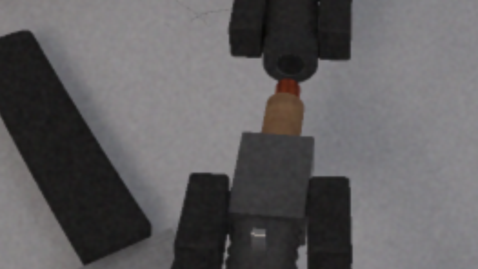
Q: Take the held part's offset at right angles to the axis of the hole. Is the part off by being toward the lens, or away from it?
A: Toward the lens, 1.5 mm.
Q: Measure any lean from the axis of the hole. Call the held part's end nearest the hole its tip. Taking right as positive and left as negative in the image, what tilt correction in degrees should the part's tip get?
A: -4°
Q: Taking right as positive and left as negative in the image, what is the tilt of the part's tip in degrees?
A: 4°
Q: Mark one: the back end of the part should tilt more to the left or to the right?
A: right
